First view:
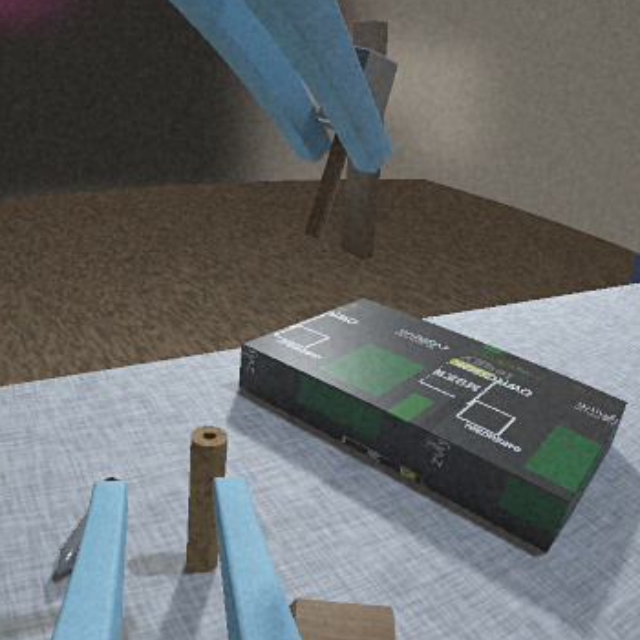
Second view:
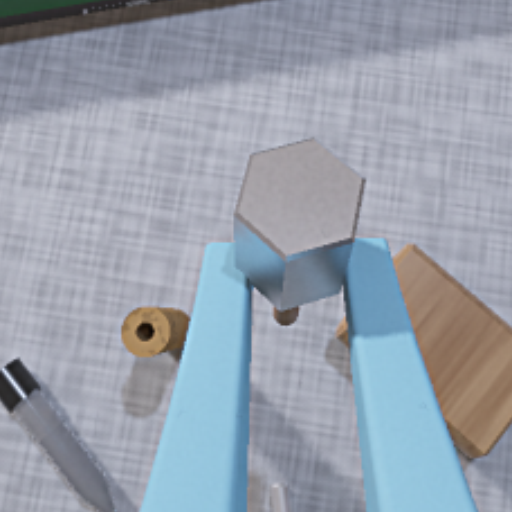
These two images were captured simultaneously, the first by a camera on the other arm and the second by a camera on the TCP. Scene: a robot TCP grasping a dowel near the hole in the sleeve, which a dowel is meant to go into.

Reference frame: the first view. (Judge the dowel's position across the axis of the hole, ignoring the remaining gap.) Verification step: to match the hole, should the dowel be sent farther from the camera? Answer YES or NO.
YES
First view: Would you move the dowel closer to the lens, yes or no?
No
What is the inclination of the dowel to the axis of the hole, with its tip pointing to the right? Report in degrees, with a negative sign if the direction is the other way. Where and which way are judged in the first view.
-15
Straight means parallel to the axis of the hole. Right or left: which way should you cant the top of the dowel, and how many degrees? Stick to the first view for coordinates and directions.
Left, 15 degrees
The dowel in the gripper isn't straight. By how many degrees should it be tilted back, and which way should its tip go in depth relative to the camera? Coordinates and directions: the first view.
9°, tip away from the camera
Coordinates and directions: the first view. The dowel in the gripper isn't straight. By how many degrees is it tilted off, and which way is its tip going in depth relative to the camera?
9°, tip toward the camera
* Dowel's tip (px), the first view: [312, 236]
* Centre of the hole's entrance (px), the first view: [209, 435]
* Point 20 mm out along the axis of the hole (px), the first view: [212, 379]
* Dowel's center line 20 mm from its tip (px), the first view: [338, 154]
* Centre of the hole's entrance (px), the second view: [145, 331]
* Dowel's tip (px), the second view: [285, 313]
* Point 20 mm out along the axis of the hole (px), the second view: [131, 333]
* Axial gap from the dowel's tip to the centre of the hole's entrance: 71.3 mm
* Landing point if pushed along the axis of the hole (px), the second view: [283, 314]
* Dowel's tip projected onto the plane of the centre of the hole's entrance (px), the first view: [284, 487]
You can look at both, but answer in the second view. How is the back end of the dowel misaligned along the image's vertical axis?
Tilted up
